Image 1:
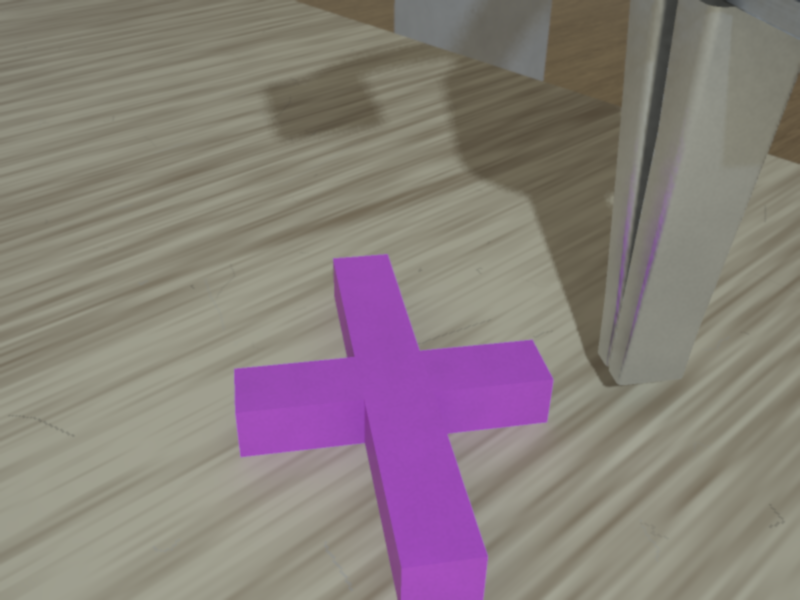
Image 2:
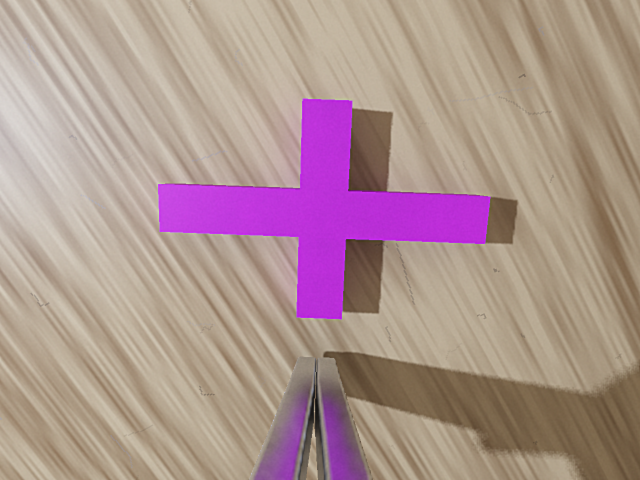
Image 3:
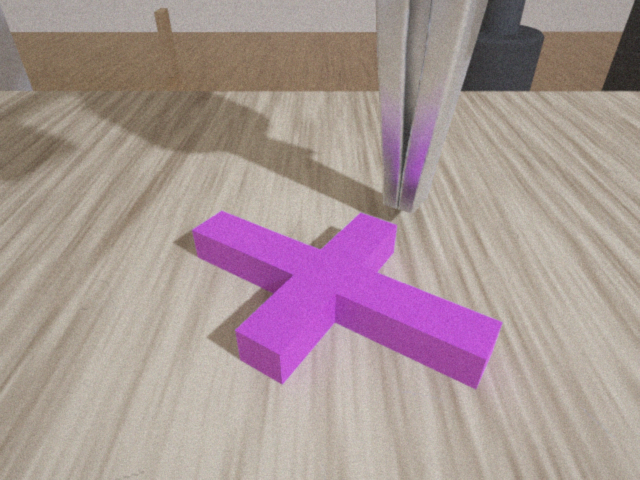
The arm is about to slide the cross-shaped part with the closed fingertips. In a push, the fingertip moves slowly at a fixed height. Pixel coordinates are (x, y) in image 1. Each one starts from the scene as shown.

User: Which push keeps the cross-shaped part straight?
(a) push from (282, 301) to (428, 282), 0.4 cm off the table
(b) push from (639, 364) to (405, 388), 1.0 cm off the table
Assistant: (b)

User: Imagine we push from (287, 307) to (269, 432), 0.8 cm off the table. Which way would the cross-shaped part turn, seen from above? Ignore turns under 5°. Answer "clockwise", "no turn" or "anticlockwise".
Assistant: anticlockwise

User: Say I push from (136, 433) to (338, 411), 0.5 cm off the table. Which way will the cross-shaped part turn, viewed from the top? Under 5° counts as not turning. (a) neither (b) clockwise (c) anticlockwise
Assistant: a

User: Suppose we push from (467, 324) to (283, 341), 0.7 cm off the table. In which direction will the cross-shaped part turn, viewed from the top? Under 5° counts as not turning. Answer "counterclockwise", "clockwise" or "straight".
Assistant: counterclockwise

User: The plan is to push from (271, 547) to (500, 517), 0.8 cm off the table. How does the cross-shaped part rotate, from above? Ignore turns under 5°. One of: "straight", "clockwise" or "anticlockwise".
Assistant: anticlockwise

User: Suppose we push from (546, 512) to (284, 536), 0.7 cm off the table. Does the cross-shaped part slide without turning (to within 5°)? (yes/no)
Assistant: no

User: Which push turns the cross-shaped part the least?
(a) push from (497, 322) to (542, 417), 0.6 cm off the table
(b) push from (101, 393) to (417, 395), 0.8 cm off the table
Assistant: (b)

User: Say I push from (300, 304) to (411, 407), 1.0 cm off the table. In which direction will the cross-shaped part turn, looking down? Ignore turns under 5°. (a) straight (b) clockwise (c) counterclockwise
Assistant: a

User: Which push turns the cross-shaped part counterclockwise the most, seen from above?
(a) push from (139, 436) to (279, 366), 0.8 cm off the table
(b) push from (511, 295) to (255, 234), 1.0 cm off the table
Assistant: (b)
